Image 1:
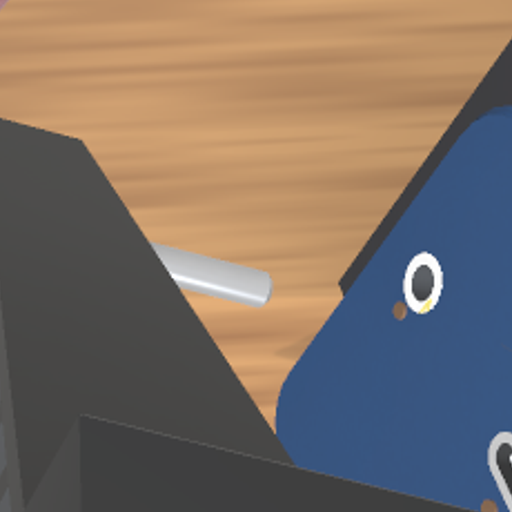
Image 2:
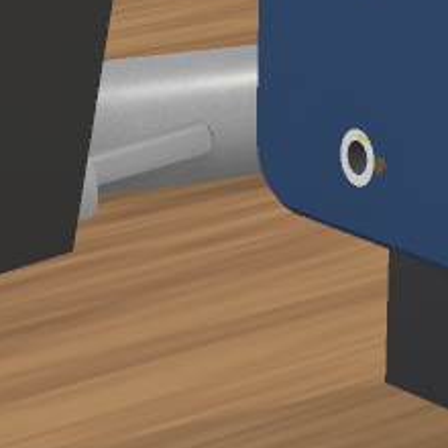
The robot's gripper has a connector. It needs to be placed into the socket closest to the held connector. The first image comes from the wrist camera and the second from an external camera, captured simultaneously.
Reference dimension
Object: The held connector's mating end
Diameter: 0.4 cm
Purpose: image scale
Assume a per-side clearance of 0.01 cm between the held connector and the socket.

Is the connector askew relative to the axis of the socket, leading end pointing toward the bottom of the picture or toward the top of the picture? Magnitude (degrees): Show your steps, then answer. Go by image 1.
Leading end at x=267, y=291
10 mm back along its center line: x=180, y=268
If it were straight, that would be at x=182, y=279
The difference has a component of 10.0 px toward the top of the picture
At about 9.37 px/mm, that's 10.0 / 9.37 = 1.1 mm
Its tail end leans asin(1.1 / 10) = 6° that way, so its leading end points toward the bottom of the picture
Final answer: Down, 6°
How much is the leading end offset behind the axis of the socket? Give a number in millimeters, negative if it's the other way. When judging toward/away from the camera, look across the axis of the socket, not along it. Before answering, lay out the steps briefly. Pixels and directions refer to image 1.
Image 1: leading end at x=267, y=291, socket at x=422, y=283
Image 2: leading end at x=206, y=134, socket at x=357, y=157
Let g be the gap along the axis, d the offset away from image 1's camera, and s the offset downward in image 1
s ≈ 3.4 mm
In image 1 it looks 15.4 mm out along the axis: 0.82 g + 0.57 d - 0.01 s = 15.4
In image 2 it looks -4.9 mm across the axis (down is positive): 0.88 d - 0.48 s = -4.9
Solving: g = 21.4 mm, d = -3.7 mm
Final answer: -3.7
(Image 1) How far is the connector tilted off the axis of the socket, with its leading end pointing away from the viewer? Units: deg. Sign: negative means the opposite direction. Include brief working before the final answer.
If it were straight, the connector would be seen about 61° from end-on
It's seen about 68° from end-on
Its tail end leans 68 - 61 = 7° away from the viewer, so its leading end points toward the viewer
Final answer: -7
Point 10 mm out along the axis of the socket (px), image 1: x=345, y=271
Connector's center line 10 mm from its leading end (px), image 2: x=133, y=156
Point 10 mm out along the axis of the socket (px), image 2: x=288, y=166
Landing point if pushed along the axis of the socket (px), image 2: x=357, y=116
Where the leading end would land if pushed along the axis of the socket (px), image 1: x=439, y=315
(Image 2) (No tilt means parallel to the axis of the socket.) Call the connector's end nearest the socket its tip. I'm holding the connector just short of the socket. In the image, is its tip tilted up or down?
Up
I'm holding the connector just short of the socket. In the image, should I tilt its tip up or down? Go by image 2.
Down
